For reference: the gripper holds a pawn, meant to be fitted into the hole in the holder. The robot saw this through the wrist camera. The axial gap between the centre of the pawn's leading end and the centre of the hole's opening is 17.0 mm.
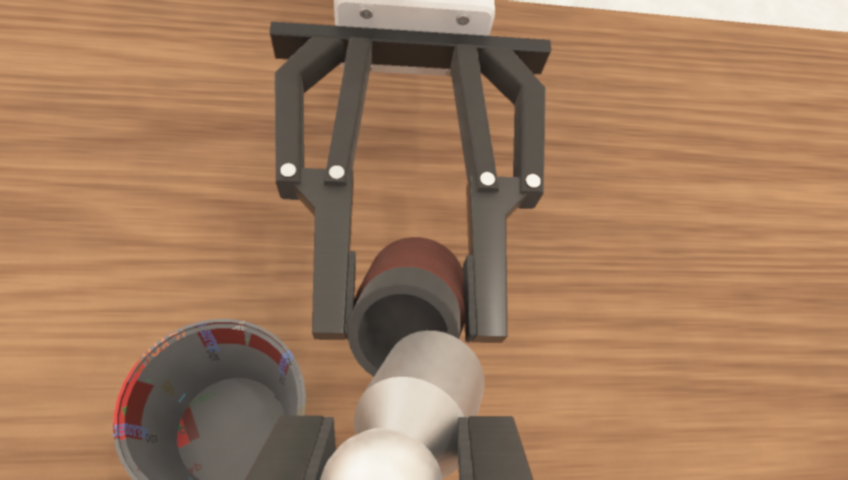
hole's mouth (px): (403, 336)
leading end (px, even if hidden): (434, 376)
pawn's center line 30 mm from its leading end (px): (401, 450)
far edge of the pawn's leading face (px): (427, 417)
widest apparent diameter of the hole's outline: 91 px
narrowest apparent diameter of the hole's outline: 83 px
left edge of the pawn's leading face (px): (389, 363)
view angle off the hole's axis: 26.2°
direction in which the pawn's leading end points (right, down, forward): [0.24, -0.25, 0.94]
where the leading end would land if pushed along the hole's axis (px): (438, 345)
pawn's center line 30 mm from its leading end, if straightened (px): (426, 453)
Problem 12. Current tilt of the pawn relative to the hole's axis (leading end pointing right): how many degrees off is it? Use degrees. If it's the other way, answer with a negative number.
+9.3
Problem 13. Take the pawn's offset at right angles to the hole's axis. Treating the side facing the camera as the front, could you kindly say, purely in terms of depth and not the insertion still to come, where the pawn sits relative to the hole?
Behind it
